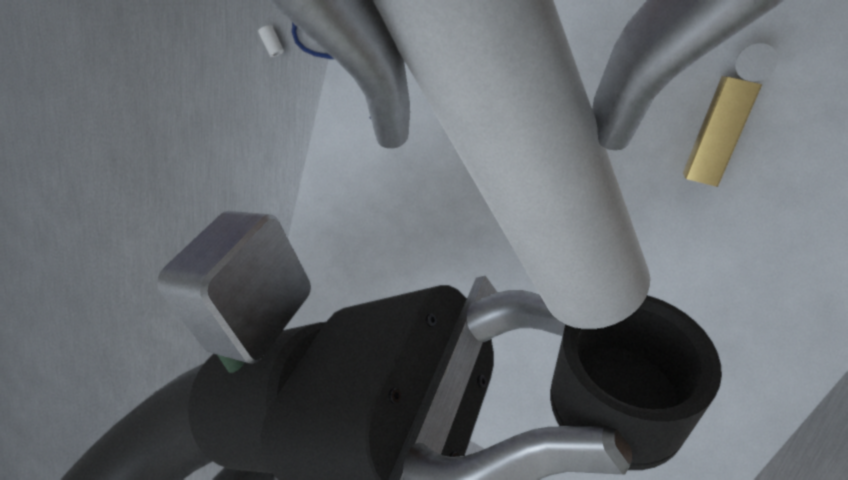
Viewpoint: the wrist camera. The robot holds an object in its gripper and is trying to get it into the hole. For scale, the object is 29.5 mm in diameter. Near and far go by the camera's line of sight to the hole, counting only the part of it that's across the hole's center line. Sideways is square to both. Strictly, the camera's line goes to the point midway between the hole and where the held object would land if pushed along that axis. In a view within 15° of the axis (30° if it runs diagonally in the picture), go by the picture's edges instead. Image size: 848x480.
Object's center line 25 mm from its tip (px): x=567, y=225
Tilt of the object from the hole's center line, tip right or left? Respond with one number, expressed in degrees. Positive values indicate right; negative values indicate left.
+23
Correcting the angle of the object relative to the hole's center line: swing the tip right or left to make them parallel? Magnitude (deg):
Left, 23 degrees
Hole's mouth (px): x=639, y=349
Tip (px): x=594, y=284
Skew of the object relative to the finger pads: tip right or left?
Right
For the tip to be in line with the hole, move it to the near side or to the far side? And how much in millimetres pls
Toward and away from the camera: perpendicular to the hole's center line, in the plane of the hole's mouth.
Near side, 9.8 mm
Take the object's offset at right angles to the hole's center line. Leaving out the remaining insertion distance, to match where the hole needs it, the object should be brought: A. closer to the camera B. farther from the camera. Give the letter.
A
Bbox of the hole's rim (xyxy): [578, 302, 704, 405]
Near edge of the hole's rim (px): x=625, y=398
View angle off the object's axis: 40 degrees
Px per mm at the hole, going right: 4.1
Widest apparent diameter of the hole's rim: 132 px
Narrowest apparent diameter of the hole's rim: 94 px
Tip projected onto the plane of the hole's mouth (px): x=589, y=302
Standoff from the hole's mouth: 8.3 mm
